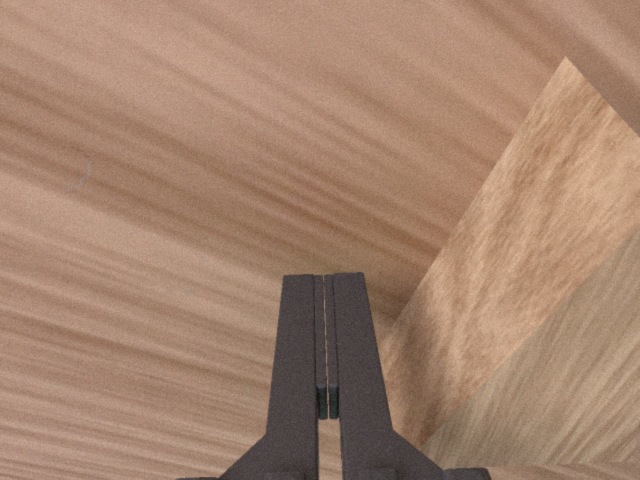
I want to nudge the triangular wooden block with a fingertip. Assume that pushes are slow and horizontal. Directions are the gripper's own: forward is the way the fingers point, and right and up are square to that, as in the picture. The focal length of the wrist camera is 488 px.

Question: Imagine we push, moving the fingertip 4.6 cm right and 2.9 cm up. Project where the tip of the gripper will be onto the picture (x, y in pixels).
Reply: (548, 192)

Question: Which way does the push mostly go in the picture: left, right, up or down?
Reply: right

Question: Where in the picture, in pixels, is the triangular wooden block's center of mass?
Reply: (519, 335)

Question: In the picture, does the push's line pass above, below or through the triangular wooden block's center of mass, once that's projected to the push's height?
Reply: Above it

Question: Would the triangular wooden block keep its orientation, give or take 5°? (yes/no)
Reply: no

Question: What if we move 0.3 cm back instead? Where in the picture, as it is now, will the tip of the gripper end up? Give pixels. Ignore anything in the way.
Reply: (324, 301)

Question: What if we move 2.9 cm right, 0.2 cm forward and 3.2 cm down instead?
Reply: (424, 354)
